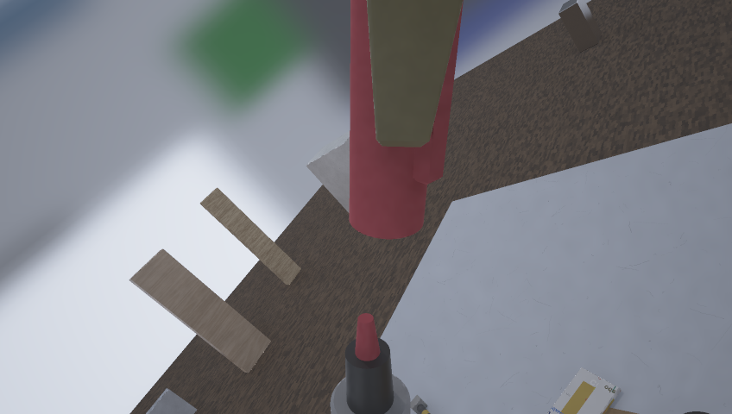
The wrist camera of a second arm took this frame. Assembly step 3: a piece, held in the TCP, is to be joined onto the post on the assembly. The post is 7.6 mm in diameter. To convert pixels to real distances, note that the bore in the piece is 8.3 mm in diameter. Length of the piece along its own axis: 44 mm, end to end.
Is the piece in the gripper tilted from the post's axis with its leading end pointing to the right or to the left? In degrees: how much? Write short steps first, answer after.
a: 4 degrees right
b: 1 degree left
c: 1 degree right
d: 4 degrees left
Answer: Leading end at (386, 221)
10 mm back along its center line: (389, 159)
If it were straight, that would be at (384, 158)
The difference has a component of 4.9 px to the right
At about 6.93 px/mm, that's 4.9 / 6.93 = 0.7 mm
Its rear end leans asin(0.7 / 10) = 4° that way, so its leading end points to the left
So: d
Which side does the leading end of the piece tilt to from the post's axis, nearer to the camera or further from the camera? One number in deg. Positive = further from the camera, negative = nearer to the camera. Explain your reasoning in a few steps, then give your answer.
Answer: Leading end at (386, 221)
10 mm back along its center line: (389, 159)
If it were straight, that would be at (384, 158)
The difference has a component of 1.1 px nearer to the camera
At about 1.89 px/mm, that's 1.1 / 1.89 = 0.6 mm
Its rear end leans asin(0.6 / 10) = 3° that way, so its leading end points further from the camera
So: +3
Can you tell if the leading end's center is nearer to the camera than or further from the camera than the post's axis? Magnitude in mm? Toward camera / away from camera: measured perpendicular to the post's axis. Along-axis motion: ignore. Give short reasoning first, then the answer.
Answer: Leading end at (386, 221), post at (365, 318)
Gap along the axis ≈ 11.2 mm
Pushed straight on, it lands at (387, 282)
Its miss has a component of 34.7 px further from the camera
Scale that way ≈ 3.86 px/mm
Offset = 34.7 / 3.86 = 9.0 mm
So: further, 9.0 mm
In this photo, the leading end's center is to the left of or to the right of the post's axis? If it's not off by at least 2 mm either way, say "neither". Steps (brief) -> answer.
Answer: Leading end at (386, 221), post at (365, 318)
Gap along the axis ≈ 11.2 mm
Pushed straight on, it lands at (387, 282)
Its miss has a component of 23.6 px to the right
Scale that way ≈ 6.44 px/mm
Offset = 23.6 / 6.44 = 3.7 mm
So: right
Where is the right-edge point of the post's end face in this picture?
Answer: (373, 317)
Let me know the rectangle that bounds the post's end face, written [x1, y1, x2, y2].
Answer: [357, 313, 373, 323]
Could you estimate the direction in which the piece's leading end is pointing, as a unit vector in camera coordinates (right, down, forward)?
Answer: [-0.02, 0.90, 0.44]
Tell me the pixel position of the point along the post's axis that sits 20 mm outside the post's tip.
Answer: (358, 188)
